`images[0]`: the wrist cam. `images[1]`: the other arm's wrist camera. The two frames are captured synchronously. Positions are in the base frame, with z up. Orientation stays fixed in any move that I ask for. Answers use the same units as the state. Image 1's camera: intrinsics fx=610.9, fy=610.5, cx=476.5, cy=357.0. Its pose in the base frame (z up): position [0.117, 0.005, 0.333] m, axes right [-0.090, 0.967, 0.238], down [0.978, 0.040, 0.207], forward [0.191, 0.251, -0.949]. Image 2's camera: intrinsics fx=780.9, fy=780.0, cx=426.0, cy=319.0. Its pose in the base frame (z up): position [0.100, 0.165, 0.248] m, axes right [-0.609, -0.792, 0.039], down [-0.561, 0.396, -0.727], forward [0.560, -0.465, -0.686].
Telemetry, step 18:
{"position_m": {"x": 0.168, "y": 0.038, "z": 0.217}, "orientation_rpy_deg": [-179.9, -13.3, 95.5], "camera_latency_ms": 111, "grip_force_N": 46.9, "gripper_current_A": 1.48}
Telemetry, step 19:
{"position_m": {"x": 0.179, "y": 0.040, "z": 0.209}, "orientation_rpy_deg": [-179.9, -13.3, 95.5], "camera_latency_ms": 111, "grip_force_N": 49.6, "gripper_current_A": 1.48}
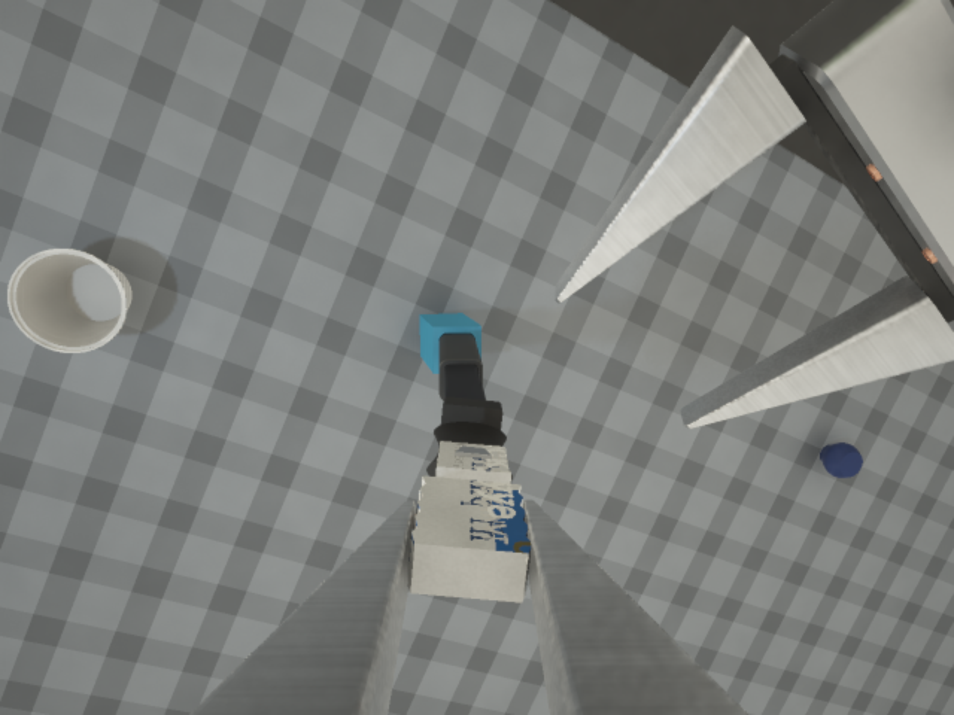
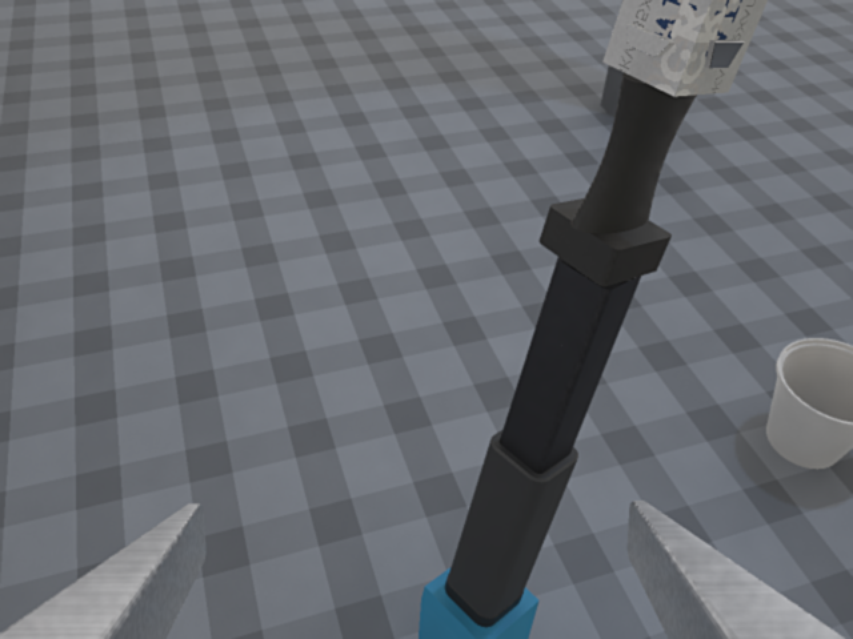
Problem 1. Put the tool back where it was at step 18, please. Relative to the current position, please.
{"x": -0.011, "y": -0.002, "z": 0.008}

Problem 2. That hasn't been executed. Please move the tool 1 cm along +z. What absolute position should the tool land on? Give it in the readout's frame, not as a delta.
{"x": 0.179, "y": 0.040, "z": 0.219}

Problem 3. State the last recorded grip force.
49.6 N
